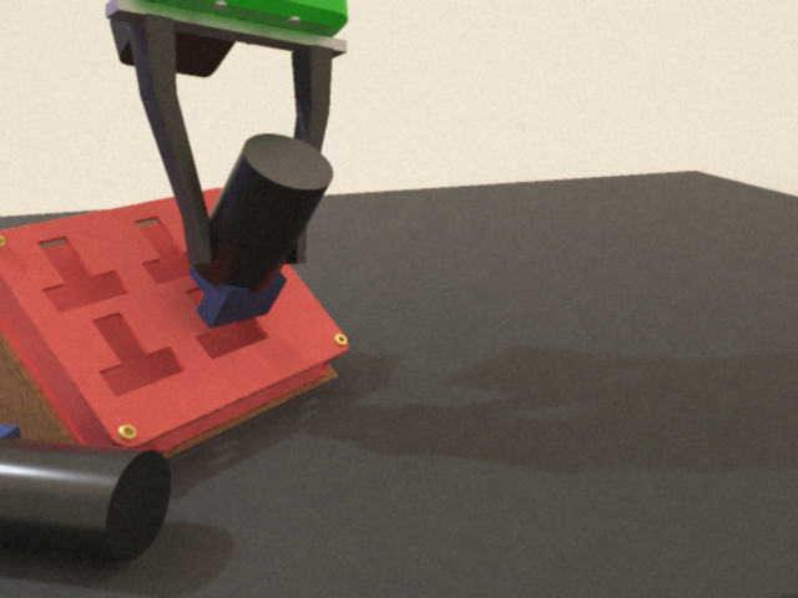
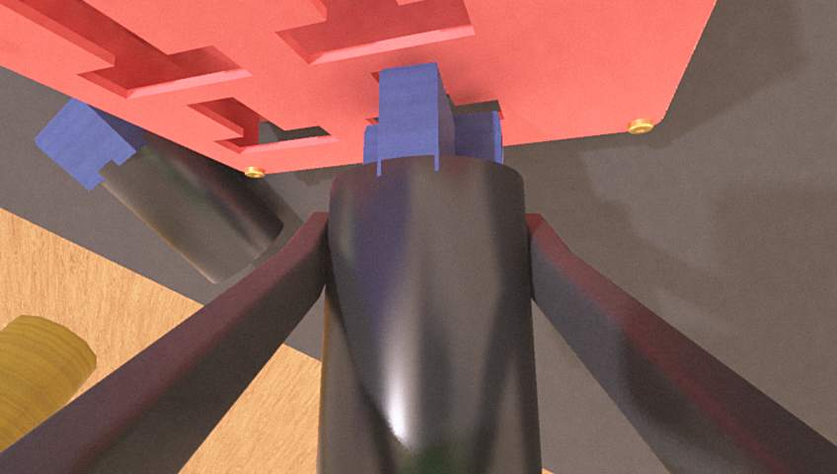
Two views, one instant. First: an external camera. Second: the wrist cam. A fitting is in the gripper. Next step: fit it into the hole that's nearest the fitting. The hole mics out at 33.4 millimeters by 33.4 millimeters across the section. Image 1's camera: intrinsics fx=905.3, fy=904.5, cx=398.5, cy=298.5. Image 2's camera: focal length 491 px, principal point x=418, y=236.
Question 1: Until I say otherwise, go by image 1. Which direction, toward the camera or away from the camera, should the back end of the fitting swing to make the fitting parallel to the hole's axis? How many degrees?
4° toward
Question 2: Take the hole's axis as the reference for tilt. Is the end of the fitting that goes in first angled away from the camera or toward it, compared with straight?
toward
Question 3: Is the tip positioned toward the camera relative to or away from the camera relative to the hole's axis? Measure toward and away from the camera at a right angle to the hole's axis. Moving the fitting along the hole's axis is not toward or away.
Away
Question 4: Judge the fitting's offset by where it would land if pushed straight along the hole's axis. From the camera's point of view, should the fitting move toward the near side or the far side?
Toward the near side.
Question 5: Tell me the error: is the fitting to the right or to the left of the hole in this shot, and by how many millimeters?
To the left, 5.3 millimeters
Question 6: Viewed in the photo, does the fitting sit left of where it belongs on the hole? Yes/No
Yes
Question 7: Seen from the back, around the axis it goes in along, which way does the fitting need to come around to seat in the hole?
Counterclockwise
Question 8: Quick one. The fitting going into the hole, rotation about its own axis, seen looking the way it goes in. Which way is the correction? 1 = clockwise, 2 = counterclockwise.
2
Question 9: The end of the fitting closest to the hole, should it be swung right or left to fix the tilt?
It should be swung left.
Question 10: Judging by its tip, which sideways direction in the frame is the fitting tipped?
Right
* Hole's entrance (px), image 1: x=219, y=317
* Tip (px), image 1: x=218, y=296
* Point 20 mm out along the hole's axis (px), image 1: x=239, y=288
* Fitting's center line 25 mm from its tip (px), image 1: x=240, y=254
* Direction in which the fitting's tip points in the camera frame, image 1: [-0.47, 0.69, 0.55]
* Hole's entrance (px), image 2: x=423, y=101
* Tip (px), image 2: x=425, y=106
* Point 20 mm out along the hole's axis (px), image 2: x=425, y=184
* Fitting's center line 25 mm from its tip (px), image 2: x=425, y=215
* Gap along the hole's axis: 4.6 mm
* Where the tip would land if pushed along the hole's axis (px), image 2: x=424, y=86
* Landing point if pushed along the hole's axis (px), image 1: x=213, y=303
